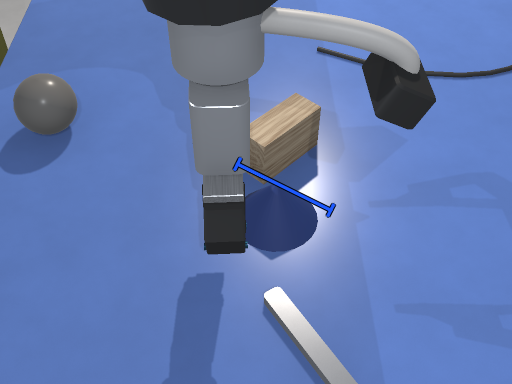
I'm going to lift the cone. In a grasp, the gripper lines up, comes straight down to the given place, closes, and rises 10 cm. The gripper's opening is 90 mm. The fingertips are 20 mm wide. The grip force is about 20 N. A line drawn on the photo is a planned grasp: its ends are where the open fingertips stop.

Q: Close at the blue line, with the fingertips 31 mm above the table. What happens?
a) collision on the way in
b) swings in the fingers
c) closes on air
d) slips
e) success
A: d
